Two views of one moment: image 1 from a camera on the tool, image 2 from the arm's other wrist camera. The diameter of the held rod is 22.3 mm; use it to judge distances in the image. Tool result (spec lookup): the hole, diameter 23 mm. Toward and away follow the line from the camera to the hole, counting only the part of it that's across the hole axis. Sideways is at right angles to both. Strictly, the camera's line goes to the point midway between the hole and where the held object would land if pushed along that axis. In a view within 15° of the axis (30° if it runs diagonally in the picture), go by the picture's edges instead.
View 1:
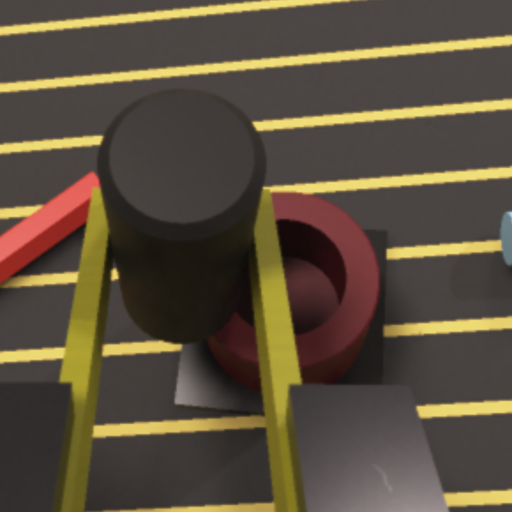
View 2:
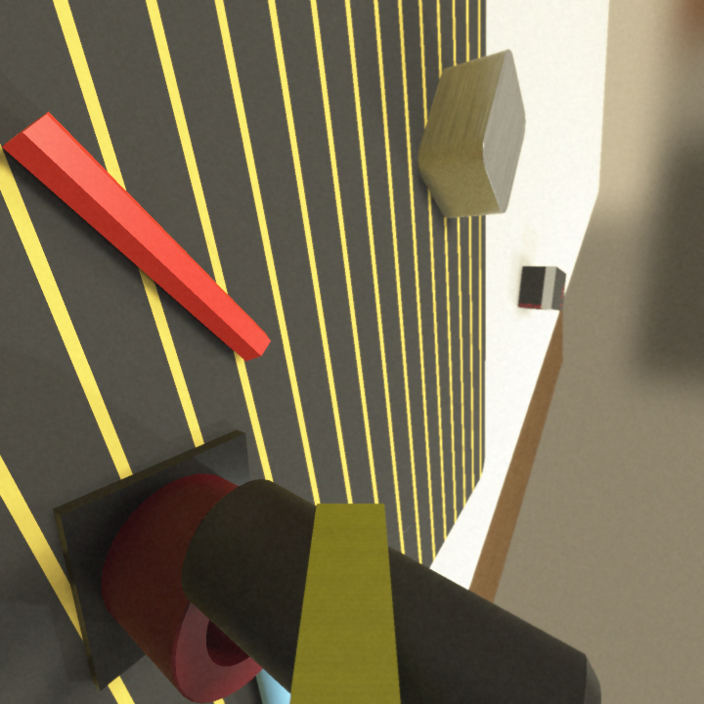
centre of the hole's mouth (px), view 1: (284, 276)
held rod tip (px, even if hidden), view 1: (180, 288)
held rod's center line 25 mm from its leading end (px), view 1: (181, 240)
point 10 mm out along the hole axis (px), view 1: (285, 258)
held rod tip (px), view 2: (233, 535)
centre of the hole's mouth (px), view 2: (257, 601)
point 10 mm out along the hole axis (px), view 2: (292, 627)
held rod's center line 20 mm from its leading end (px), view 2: (318, 595)
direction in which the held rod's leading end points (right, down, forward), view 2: [-0.83, -0.21, 0.52]
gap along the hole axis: 1 mm
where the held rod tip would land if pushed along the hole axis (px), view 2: (229, 533)
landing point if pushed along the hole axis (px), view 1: (181, 290)
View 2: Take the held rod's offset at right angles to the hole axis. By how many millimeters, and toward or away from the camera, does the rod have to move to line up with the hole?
18 mm away from the camera.
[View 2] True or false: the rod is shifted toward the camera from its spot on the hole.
True
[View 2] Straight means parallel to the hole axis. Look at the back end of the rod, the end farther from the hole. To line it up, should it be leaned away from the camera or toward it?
Toward it
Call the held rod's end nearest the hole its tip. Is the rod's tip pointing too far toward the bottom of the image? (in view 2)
No
